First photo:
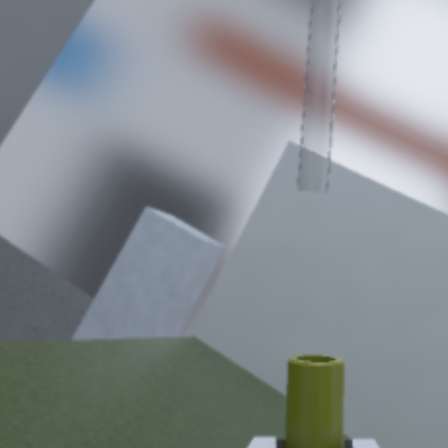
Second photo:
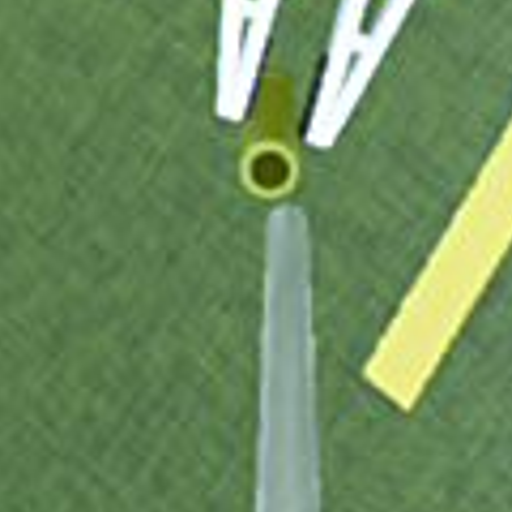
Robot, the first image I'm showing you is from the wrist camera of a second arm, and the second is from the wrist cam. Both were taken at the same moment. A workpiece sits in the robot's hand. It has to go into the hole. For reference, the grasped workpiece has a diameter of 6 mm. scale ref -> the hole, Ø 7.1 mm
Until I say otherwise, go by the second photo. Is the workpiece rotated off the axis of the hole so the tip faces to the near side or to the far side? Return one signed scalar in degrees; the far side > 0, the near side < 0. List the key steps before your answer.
If it were straight, the workpiece would be seen about 26° from end-on
It's seen about 19° from end-on
Its tail end leans 26 - 19 = 7° to the near side, so its tip points to the far side
Answer: 7

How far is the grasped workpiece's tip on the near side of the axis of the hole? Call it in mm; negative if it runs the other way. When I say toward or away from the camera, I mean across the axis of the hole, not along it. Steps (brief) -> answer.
The second photo: tip at (287, 225), hole at (269, 170)
The first photo: tip at (312, 191), hole at (316, 358)
Let g be the gap along the axis, d the offset away from the second photo's camera, and s the offset to the right in the second photo
s ≈ 2.8 mm
In the second photo it looks 7.7 mm out along the axis: 0.41 g + 0.91 d - 0.01 s = 7.7
In the first photo it looks 27.7 mm out along the axis: 0.99 g + 0.14 d - 0.05 s = 27.7
Solving: g = 28.8 mm, d = -4.5 mm
Answer: 4.5

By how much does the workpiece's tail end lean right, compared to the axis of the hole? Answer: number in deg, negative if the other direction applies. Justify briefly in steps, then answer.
Tip at (287, 225)
50 mm back along its center line: (287, 376)
If it were straight, that would be at (291, 432)
The difference has a component of 3.6 px left
At about 8.83 px/mm, that's 3.6 / 8.83 = 0.4 mm
Its tail end leans asin(0.4 / 50) = 0° that way
Answer: 0
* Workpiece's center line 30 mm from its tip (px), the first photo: (323, 33)
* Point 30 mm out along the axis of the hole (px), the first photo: (319, 186)
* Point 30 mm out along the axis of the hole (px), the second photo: (268, 256)
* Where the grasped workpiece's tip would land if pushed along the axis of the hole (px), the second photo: (285, 145)
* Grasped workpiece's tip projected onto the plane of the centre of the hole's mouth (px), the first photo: (308, 363)

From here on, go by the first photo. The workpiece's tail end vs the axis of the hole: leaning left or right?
Right

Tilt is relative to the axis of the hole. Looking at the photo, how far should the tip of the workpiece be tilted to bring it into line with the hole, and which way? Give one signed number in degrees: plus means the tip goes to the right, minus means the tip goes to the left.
3°
